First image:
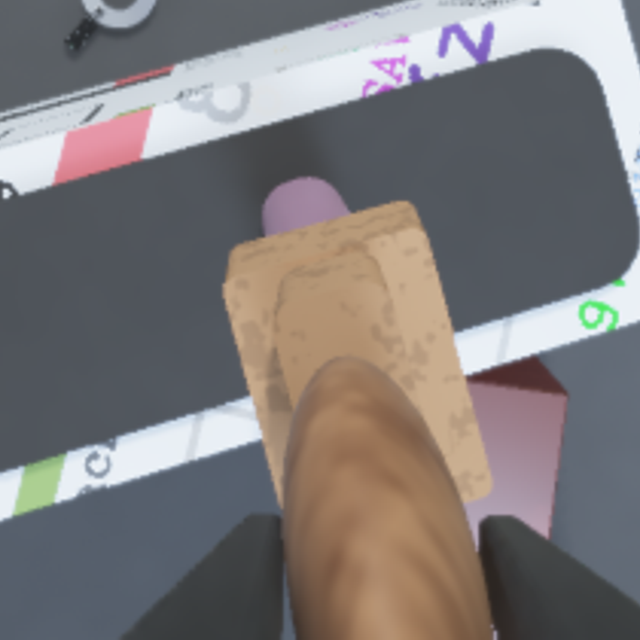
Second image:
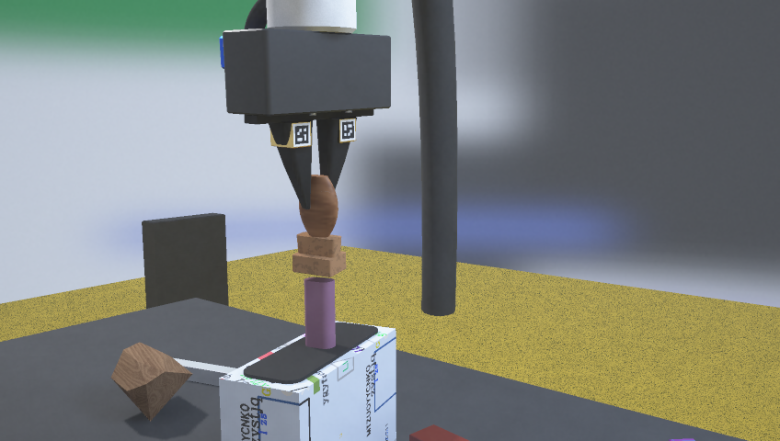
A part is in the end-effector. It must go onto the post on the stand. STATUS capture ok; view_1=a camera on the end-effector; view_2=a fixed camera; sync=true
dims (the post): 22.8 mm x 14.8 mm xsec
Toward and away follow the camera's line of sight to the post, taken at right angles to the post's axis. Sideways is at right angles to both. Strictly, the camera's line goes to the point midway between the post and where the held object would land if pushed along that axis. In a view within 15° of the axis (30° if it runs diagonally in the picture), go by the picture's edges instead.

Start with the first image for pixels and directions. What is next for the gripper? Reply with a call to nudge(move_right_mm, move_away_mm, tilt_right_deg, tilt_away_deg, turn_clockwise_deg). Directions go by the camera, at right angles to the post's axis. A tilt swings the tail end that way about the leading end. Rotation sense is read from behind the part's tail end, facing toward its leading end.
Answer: nudge(-0.3, -0.3, 5, -2, 0)

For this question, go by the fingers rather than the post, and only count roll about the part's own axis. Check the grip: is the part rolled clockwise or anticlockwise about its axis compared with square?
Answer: Anticlockwise
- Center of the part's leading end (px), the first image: x=352, y=344
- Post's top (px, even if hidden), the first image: x=342, y=326
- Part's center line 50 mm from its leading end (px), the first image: x=386, y=582
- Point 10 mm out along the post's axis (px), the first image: x=351, y=351
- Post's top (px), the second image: x=319, y=279
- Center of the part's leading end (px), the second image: x=319, y=270
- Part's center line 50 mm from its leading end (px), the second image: x=318, y=203
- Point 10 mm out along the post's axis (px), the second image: x=319, y=266
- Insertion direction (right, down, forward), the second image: [0.01, 0.99, 0.13]
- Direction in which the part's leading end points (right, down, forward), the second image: [-0.01, 0.97, 0.23]
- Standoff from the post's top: 7.2 mm
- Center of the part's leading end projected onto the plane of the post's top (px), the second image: x=319, y=279
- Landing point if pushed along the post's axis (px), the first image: x=345, y=327

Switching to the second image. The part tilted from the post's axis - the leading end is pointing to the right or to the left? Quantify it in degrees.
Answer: 0 degrees

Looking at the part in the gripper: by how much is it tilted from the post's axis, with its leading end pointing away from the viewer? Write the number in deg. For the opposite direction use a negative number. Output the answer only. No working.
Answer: 6
